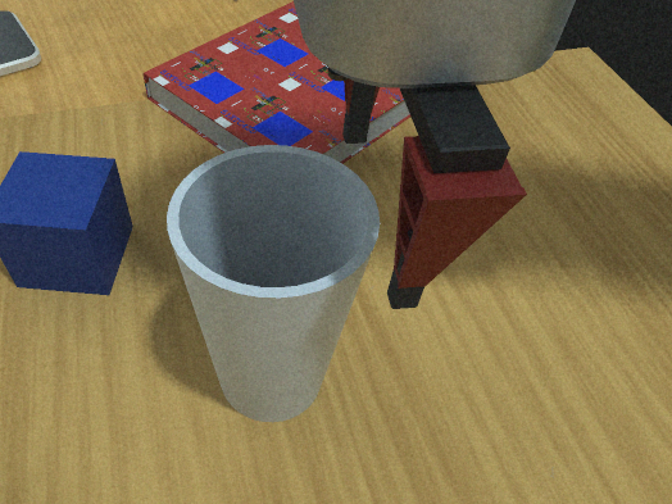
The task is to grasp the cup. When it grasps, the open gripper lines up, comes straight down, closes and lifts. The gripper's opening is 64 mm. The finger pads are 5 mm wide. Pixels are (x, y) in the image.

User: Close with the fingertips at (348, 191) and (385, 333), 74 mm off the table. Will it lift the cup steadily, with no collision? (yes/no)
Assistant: no
